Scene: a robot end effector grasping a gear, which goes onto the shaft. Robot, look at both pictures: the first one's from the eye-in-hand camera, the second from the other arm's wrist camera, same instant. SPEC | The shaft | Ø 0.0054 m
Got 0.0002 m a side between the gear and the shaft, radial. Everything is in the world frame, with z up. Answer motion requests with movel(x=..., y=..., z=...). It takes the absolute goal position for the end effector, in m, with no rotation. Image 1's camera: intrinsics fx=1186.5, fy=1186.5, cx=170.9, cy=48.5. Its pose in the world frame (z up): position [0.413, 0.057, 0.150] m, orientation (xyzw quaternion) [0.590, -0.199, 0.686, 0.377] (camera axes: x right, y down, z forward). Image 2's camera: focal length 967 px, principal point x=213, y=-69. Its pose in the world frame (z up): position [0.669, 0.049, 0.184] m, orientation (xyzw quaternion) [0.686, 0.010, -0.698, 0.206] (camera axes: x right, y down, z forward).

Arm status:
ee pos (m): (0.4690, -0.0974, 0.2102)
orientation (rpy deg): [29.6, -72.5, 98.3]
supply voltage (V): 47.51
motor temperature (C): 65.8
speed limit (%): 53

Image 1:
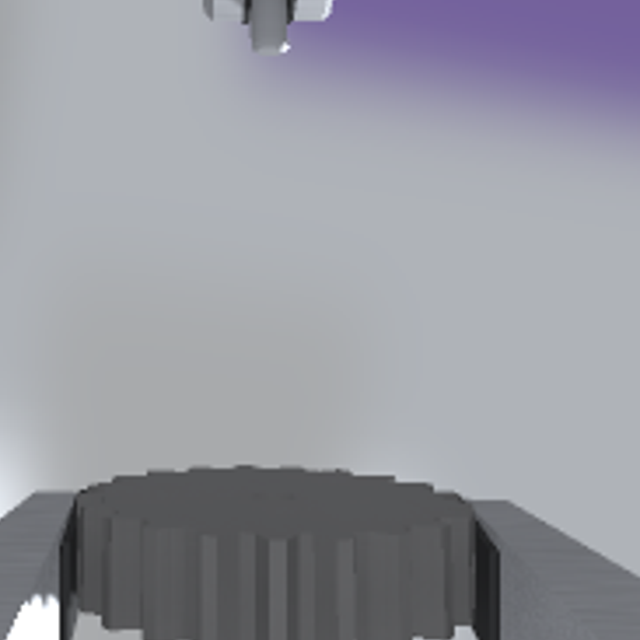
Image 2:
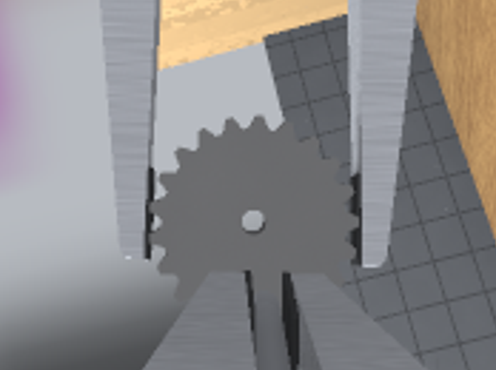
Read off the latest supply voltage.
47.51 V

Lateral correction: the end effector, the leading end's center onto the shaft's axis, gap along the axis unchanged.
movel(x=0.4686, y=-0.0962, z=0.2101)

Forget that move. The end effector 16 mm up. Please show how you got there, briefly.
Now at (0.4690, -0.0974, 0.2102)
Move by (0.0000, 0.0000, 0.0160)
x: 0.4690 + 0.0000 = 0.4690
y: -0.0974 + 0.0000 = -0.0974
z: 0.2102 + 0.0160 = 0.2262
Final answer: movel(x=0.4690, y=-0.0974, z=0.2262)
